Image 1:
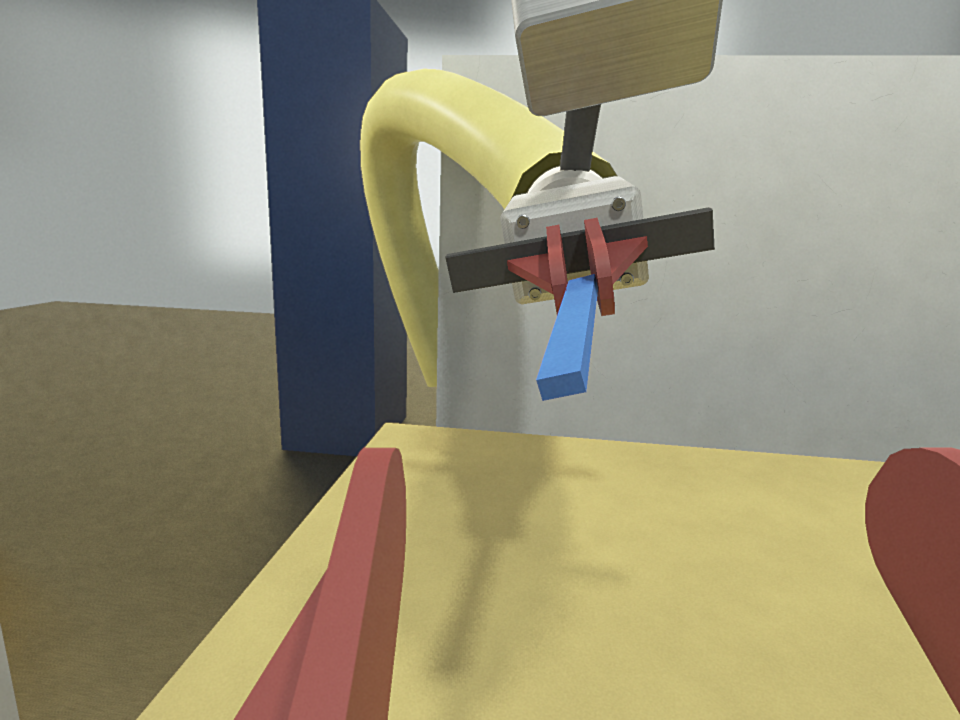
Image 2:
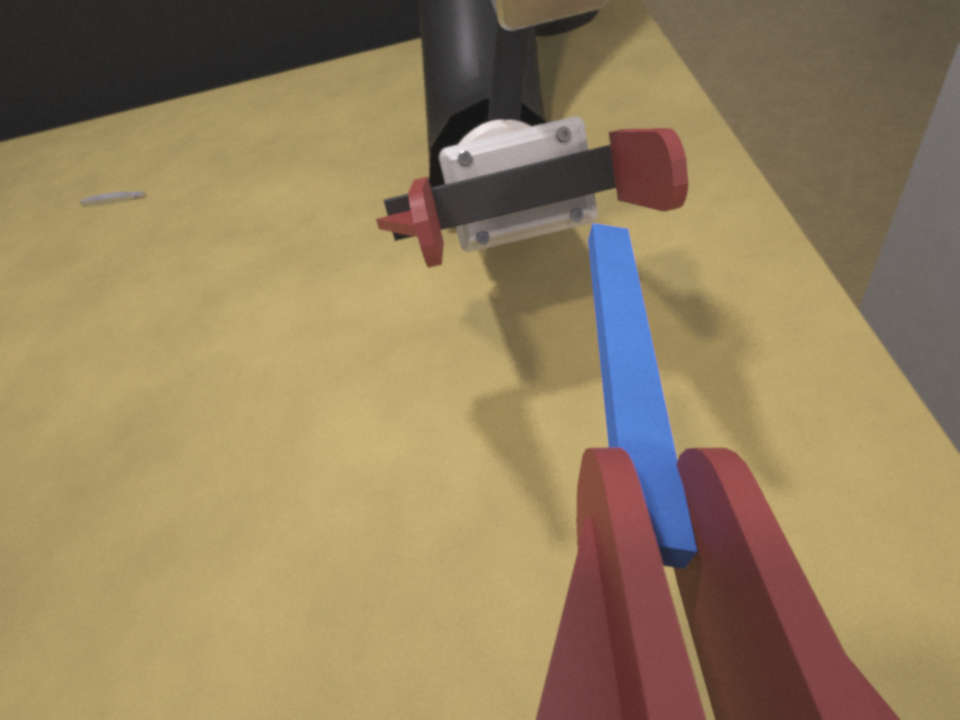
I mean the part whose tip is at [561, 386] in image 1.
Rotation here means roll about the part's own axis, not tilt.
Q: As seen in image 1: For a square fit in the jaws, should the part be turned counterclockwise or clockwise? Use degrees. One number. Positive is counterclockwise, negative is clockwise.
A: -7

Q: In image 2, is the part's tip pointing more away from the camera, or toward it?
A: Away

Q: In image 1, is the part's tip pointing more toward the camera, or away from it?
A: Toward

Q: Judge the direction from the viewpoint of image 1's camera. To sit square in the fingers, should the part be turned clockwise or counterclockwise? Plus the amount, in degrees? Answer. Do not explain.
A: Clockwise, 7°
